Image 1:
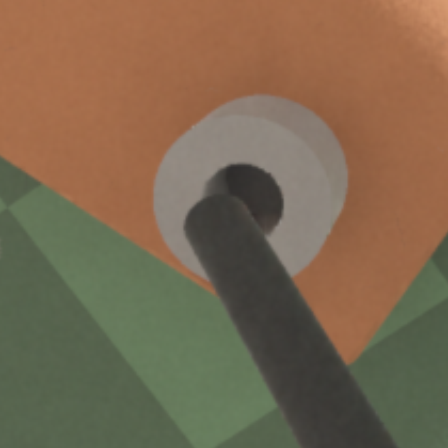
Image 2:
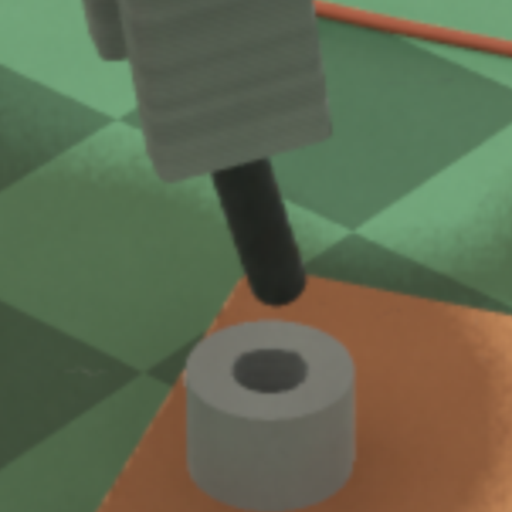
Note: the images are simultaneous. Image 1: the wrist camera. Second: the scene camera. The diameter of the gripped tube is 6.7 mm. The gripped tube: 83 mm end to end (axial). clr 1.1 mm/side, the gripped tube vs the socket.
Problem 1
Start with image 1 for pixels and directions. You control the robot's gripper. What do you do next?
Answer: Swing the gripped tube's back end 26.8 deg left and 15.7 deg up in the image, pivoting on its tip. Move the gripped tube 1 mm down in the image. Then guide it straight in.

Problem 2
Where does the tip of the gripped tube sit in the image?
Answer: [216, 223]

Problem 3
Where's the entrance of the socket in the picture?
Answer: [242, 203]

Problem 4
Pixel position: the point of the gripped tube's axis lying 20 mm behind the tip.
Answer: [279, 329]

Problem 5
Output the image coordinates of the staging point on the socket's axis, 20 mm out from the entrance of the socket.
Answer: [200, 253]

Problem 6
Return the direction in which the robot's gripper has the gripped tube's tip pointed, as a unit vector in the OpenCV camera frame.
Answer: [-0.45, -0.46, 0.76]

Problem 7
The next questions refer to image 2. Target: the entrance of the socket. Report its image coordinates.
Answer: [269, 369]

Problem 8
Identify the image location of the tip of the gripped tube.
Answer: [277, 279]

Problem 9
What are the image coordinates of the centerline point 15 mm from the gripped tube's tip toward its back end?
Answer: [259, 225]

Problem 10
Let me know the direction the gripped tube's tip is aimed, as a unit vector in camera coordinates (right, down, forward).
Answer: [0.06, 0.34, 0.94]

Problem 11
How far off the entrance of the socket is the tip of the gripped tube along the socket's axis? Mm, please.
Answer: 13 mm

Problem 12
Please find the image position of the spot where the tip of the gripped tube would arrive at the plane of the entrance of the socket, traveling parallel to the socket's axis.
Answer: [278, 367]

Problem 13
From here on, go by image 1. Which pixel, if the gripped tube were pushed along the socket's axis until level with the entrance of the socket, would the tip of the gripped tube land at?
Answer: [241, 194]

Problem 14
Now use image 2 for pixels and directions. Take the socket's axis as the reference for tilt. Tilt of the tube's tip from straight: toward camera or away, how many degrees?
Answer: Away, 30.9°
